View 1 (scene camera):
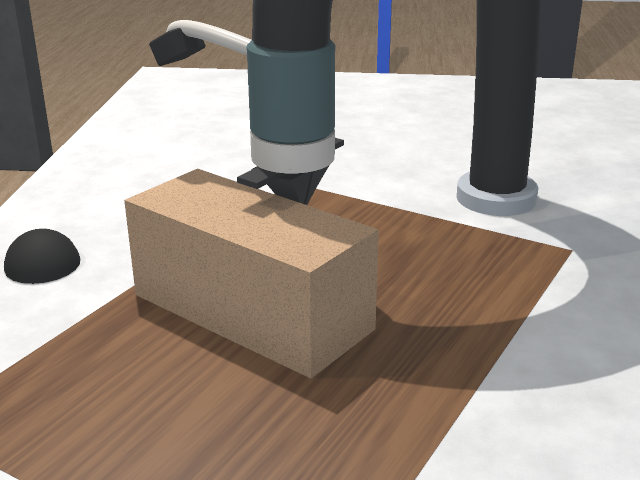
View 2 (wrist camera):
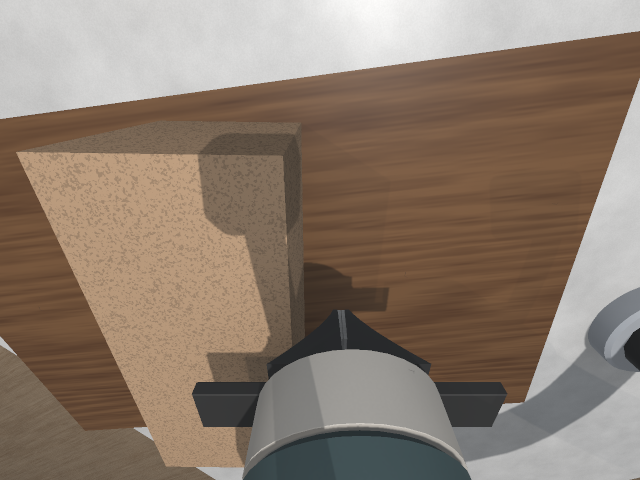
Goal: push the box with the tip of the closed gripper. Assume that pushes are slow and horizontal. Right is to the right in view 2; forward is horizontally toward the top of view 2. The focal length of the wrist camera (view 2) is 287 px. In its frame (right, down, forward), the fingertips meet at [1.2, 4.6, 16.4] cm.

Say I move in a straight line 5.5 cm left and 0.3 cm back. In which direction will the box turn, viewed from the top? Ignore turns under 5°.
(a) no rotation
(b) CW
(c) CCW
a

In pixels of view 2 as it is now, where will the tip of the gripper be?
[245, 324]

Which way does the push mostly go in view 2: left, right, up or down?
left
